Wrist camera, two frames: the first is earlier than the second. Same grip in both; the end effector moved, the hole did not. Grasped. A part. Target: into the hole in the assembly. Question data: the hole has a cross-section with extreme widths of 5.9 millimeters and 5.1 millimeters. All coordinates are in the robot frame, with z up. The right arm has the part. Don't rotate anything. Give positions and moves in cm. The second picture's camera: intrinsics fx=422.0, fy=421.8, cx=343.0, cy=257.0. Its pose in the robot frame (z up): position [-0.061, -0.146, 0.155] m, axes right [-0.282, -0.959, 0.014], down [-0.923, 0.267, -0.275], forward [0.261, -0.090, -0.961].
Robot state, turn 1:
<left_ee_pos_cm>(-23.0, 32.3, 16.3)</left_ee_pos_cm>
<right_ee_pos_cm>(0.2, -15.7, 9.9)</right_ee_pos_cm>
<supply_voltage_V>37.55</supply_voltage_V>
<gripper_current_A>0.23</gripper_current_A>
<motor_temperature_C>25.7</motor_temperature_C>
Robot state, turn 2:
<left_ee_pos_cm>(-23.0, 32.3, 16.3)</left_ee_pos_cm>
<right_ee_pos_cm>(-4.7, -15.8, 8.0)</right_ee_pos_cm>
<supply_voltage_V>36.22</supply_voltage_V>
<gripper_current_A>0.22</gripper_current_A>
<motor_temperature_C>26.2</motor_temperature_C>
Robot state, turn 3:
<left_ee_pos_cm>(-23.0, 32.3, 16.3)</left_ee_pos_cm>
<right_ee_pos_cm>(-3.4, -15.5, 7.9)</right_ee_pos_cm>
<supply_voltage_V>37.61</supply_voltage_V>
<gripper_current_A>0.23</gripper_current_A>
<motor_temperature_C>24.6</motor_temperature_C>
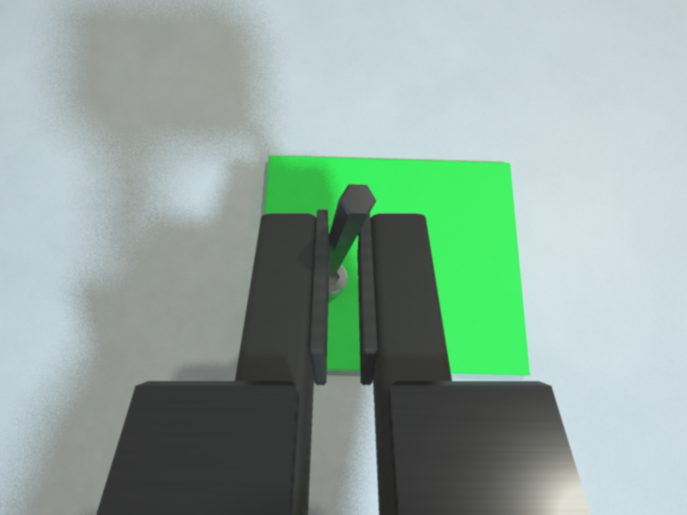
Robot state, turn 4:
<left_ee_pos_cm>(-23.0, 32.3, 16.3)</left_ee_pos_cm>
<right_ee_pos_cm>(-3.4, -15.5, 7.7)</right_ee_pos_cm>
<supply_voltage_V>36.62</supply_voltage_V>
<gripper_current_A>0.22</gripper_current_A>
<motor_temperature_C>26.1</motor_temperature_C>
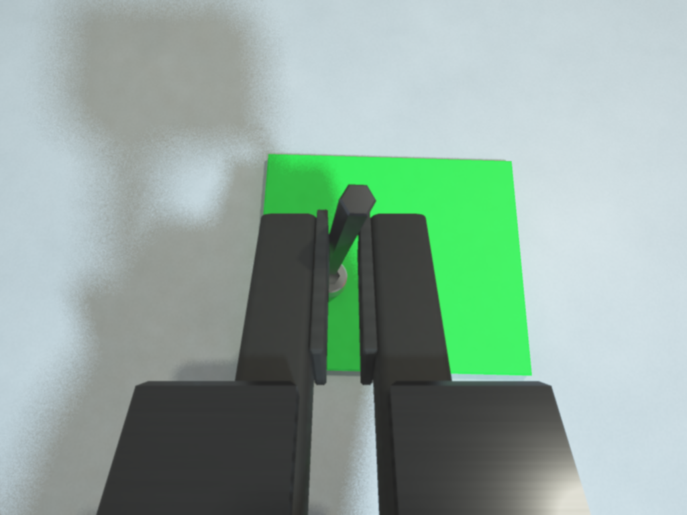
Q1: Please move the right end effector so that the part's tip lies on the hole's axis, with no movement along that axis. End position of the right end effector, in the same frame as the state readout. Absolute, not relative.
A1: (-3.5, -15.5, 7.7)
